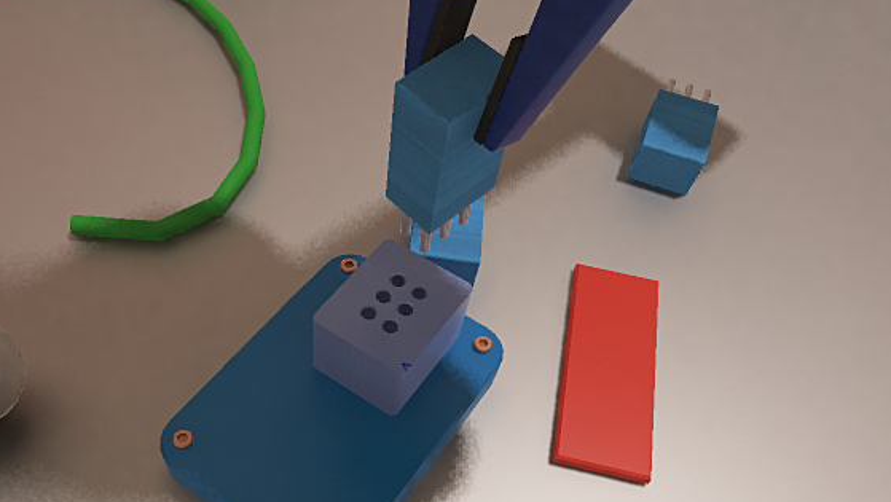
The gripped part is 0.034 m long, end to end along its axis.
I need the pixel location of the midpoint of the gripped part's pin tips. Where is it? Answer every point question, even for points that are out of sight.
(434, 226)

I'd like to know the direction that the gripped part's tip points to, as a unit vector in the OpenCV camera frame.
[-0.01, 0.42, 0.91]

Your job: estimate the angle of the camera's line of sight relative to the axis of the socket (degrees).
39

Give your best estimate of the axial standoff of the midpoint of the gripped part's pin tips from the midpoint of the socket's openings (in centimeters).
0.96

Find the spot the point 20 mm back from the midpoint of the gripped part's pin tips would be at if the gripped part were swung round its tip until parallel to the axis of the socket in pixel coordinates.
(452, 140)

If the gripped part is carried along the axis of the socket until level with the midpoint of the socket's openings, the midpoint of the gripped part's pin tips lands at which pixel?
(426, 260)

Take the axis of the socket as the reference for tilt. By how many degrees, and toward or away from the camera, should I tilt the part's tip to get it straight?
4 degrees, toward the camera.

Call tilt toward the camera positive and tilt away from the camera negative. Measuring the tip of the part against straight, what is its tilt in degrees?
-4°

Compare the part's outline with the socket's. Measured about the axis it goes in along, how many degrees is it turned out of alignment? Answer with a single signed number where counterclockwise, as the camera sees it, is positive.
-13 degrees

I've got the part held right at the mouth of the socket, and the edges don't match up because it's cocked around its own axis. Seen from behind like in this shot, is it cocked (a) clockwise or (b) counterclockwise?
a

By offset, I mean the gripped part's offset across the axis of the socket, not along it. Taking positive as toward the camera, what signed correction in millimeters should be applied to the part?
+11.9 mm

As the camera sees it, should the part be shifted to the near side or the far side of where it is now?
the near side

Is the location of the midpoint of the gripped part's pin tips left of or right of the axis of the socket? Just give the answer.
Right

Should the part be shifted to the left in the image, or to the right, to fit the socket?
It should be shifted to the left.
